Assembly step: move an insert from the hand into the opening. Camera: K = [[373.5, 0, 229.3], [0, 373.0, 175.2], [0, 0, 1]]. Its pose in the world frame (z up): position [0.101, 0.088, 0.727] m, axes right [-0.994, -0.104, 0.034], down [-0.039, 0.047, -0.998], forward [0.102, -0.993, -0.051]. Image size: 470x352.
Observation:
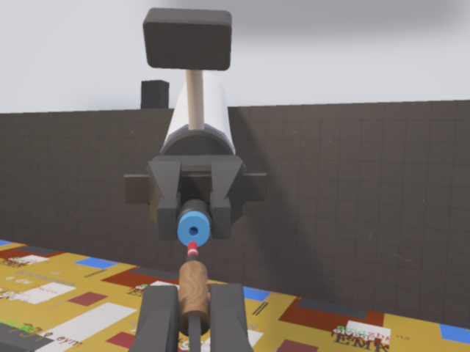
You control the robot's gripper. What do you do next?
Tilt the insert's rear end 13 deg up in the image, pivoting on its tip. Shift the insert 0.10 cm up in the image. Then push it straight in.
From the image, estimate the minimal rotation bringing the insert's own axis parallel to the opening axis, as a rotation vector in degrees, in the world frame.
[12, 2, -2]
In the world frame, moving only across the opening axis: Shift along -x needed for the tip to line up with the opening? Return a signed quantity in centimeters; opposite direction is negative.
0.00
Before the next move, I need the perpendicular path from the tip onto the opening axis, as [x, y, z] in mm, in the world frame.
[0.0, 0.1, 1.0]
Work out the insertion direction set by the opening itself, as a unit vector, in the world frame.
[0.18, -0.98, 0.04]
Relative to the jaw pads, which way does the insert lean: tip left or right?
left
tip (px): (192, 245)
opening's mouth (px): (193, 231)
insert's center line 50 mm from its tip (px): (194, 330)
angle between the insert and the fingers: 13 deg
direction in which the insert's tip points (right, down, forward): [-0.11, -0.31, 0.94]
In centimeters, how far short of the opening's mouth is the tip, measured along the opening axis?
Hard to tell from nearly end-on: probably 0.50 to 2.30 cm. A side view would settle it.
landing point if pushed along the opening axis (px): (193, 233)
